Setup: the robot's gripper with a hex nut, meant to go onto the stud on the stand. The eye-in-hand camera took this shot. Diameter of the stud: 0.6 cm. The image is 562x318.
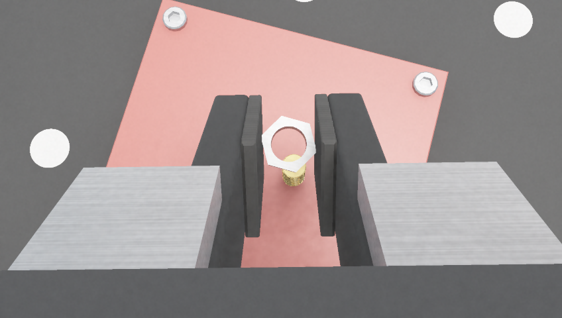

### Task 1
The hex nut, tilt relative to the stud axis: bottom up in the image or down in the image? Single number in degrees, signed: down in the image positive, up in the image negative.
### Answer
-7.9

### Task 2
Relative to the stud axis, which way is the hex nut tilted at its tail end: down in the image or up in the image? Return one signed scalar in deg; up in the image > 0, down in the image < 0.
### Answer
-7.9

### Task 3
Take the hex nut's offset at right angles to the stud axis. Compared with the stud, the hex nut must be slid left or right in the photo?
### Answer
Right

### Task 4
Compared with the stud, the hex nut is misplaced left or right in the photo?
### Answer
Left
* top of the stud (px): (294, 165)
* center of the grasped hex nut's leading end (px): (288, 145)
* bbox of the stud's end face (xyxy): [282, 154, 305, 177]
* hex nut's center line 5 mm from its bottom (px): (288, 144)
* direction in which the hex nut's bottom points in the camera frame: [0.00, 0.04, 1.00]

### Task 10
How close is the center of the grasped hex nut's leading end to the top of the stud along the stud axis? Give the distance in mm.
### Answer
Hard to tell when looking along the axis: roughly 19 to 34 mm. A side view would settle it.
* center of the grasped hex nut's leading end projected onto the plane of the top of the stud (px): (288, 166)
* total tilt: 7.9°
